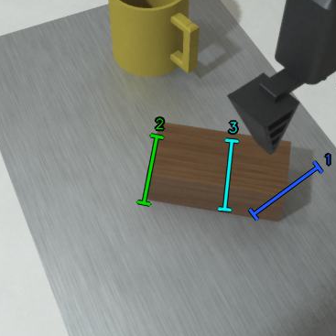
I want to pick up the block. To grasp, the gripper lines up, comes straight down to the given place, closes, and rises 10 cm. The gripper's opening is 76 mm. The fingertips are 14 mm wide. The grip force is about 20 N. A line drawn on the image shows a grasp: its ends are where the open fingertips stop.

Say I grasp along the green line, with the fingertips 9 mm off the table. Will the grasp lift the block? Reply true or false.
true
